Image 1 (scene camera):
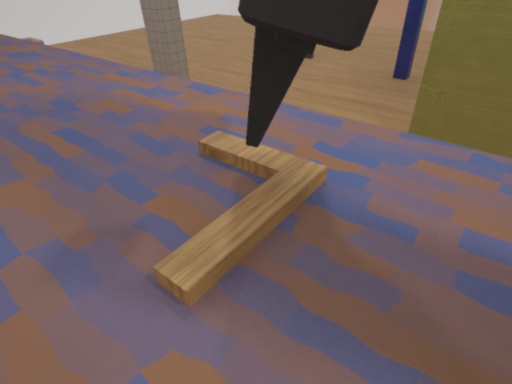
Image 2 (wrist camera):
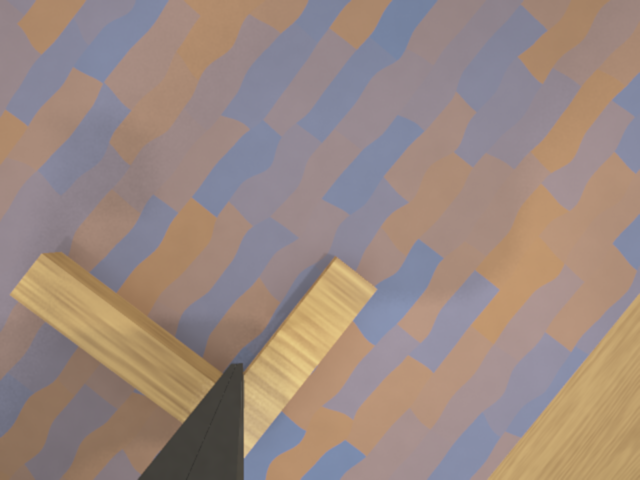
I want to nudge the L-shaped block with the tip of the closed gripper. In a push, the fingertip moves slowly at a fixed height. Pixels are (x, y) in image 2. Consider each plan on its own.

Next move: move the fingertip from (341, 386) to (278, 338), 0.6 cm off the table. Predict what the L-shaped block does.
It slides, and turns counterclockwise by about 10° (seen from above).

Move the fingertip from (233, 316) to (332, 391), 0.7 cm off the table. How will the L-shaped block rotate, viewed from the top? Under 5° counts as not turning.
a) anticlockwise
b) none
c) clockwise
c

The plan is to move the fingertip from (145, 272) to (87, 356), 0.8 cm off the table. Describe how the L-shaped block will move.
It slides, and turns counterclockwise by about 25° (seen from above).

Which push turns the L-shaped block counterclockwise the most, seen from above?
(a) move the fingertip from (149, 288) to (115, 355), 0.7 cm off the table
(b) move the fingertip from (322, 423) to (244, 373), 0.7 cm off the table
(a)

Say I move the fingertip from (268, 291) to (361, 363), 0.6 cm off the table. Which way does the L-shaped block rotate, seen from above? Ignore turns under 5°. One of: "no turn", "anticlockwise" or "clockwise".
clockwise

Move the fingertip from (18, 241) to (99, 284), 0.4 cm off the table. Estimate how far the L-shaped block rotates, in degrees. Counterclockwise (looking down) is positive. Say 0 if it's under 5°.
0

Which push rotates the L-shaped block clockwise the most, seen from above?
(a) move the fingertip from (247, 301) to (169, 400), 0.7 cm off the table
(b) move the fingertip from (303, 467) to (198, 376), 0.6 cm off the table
(b)

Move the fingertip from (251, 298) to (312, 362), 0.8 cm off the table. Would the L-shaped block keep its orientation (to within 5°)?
No.
